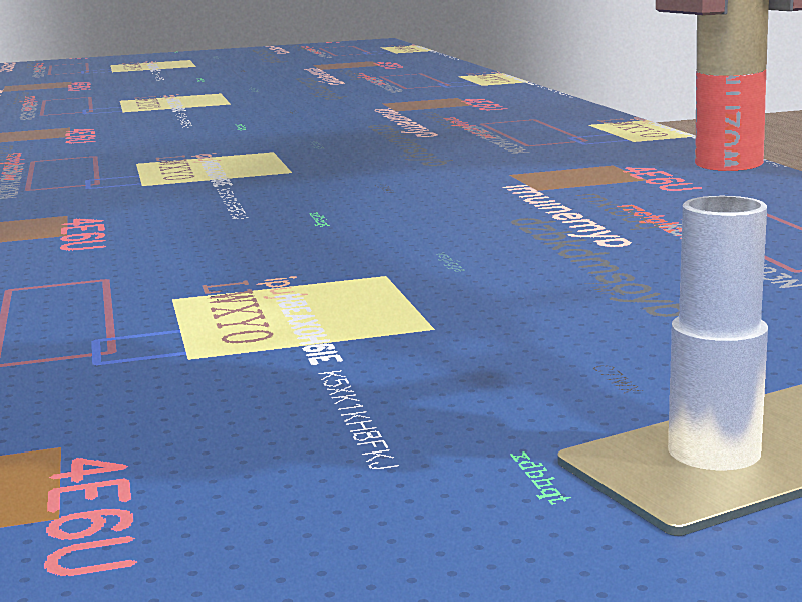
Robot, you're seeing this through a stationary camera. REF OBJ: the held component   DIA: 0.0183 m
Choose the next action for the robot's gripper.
Swing the held component's top 4° farther from the camera, pivoting on its tip. Shift the held component 0.0007 m left. Then guide it straight in.
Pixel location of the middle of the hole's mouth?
[724, 204]
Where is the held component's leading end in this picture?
[728, 162]
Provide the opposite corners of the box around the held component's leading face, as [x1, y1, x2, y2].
[694, 154, 763, 171]
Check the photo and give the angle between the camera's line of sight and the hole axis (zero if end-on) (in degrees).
77
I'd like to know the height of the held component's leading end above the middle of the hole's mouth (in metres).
0.0117
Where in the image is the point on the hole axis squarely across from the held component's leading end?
[726, 162]
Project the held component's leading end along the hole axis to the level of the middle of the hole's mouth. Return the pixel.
[727, 204]
